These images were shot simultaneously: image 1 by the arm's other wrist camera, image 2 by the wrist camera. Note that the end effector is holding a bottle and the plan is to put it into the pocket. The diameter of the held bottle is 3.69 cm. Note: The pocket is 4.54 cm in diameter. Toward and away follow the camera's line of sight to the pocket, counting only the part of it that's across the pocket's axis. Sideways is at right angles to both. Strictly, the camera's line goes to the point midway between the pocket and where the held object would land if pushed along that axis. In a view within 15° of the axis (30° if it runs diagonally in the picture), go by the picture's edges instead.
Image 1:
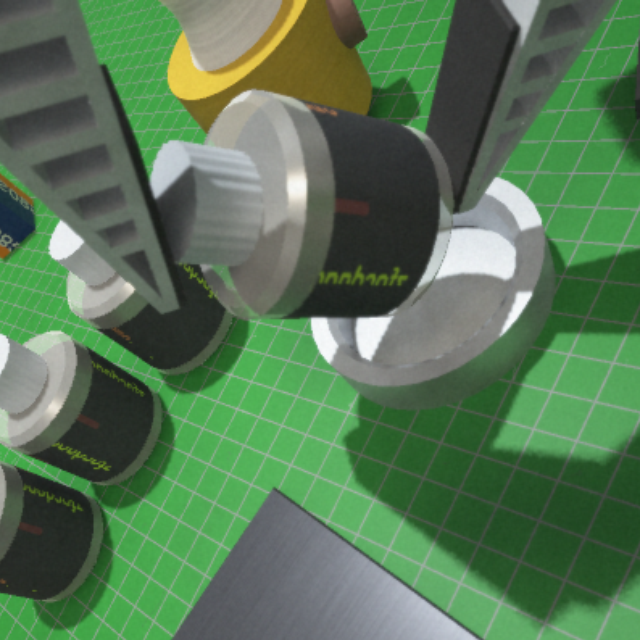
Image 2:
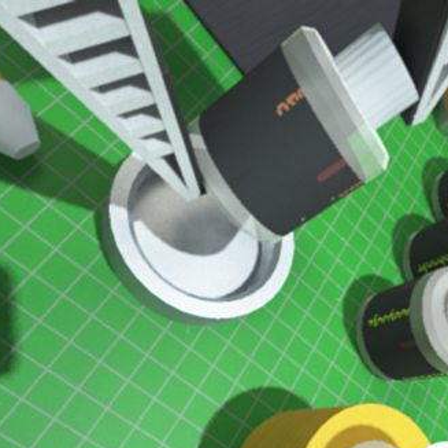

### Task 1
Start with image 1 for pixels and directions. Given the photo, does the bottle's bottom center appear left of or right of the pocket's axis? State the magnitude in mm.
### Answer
0.8 mm right
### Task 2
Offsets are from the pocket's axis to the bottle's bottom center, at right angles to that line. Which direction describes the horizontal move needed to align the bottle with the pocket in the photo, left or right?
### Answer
Left
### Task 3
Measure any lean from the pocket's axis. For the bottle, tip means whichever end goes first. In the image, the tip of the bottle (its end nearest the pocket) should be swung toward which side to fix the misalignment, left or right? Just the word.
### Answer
left
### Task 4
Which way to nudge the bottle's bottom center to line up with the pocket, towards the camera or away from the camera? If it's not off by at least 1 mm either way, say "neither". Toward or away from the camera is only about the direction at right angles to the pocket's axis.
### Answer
Away
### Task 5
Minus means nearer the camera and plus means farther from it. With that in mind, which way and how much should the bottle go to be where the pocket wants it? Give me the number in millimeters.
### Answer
+2.6 mm
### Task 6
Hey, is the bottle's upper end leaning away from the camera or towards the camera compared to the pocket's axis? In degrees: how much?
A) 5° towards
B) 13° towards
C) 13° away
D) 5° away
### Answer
B
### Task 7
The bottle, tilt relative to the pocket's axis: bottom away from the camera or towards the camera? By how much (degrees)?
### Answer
13° away
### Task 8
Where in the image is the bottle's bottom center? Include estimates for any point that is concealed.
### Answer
(391, 227)
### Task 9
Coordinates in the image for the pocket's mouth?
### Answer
(415, 276)
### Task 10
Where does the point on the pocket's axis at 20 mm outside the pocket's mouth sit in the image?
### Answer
(382, 220)
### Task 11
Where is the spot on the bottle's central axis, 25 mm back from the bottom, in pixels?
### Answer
(295, 217)
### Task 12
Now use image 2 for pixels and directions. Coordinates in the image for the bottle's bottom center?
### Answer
(232, 187)
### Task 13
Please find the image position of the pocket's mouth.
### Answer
(211, 223)
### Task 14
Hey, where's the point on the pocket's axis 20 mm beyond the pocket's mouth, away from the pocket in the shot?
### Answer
(238, 195)
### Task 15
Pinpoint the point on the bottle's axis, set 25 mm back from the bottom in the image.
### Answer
(308, 130)
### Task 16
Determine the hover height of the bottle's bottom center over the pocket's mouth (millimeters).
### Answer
19.2
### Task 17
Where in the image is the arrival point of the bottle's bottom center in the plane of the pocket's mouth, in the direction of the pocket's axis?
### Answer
(206, 216)
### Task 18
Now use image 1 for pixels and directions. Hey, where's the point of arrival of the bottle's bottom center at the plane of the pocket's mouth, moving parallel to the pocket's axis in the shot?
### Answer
(422, 281)
